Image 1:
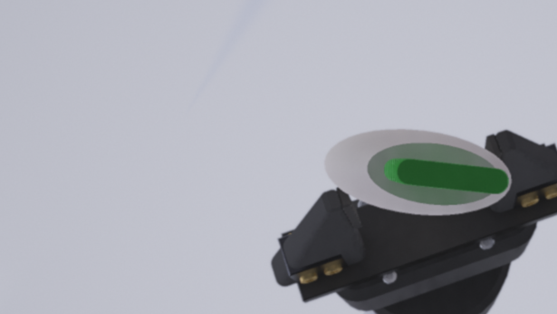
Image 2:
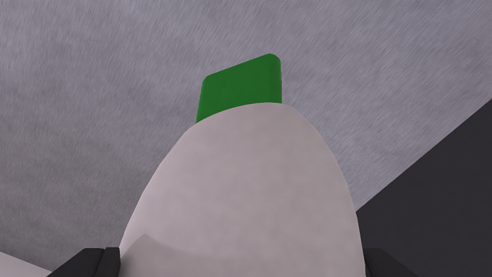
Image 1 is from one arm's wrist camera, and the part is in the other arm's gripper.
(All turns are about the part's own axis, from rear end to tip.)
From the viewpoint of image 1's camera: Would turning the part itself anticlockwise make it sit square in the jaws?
yes

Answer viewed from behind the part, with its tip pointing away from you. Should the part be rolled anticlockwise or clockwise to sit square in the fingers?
clockwise

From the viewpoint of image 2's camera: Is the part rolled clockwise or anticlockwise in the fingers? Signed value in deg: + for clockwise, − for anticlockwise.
-25

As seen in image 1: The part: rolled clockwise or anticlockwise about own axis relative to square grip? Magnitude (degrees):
clockwise, 25 deg
